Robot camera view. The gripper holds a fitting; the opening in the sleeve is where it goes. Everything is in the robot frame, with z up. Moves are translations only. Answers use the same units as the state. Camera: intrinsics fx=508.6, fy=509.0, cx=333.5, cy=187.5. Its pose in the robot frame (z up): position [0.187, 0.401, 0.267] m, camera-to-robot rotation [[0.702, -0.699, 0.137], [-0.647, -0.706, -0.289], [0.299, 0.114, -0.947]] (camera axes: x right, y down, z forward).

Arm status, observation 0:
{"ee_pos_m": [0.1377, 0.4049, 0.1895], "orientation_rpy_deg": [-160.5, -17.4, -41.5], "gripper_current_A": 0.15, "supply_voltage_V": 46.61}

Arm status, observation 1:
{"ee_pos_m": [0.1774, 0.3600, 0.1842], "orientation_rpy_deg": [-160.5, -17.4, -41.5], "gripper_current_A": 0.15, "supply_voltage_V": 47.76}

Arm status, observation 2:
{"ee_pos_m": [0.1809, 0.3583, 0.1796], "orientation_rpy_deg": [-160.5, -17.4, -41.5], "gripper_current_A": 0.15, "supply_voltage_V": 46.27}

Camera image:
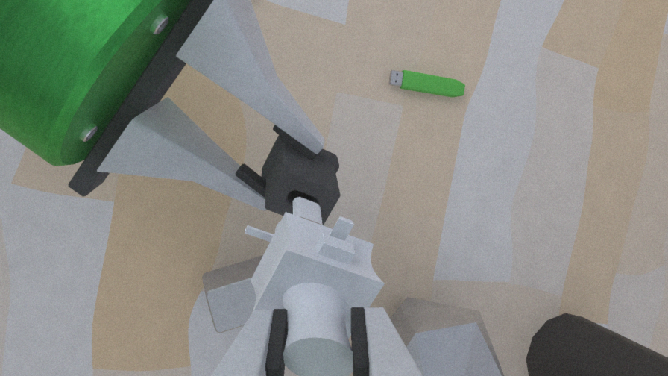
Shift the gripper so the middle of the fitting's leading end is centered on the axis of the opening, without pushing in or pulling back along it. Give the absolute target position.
[0.1794, 0.3576, 0.1789]
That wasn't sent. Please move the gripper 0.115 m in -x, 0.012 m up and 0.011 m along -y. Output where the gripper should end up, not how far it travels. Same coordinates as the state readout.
[0.0659, 0.3473, 0.1916]
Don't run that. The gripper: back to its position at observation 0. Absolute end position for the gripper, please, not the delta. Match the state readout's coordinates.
[0.1377, 0.4049, 0.1895]
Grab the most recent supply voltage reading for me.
46.27 V
